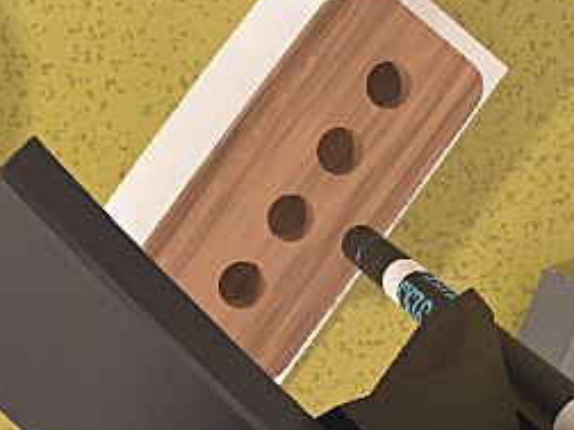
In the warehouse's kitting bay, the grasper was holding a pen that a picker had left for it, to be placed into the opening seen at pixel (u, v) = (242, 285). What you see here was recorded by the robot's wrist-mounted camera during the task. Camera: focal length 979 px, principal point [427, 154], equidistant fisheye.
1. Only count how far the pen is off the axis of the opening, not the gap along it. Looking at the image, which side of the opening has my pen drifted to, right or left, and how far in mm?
Right, 17 mm
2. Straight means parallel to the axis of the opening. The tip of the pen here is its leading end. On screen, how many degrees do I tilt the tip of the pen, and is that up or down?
5°, down
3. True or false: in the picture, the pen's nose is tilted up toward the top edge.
True
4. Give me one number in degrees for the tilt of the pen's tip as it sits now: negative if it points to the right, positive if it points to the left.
+3°
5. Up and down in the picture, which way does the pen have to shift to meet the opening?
Down
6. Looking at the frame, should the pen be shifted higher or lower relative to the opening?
Lower
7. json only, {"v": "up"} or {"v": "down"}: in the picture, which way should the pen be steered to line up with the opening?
{"v": "down"}
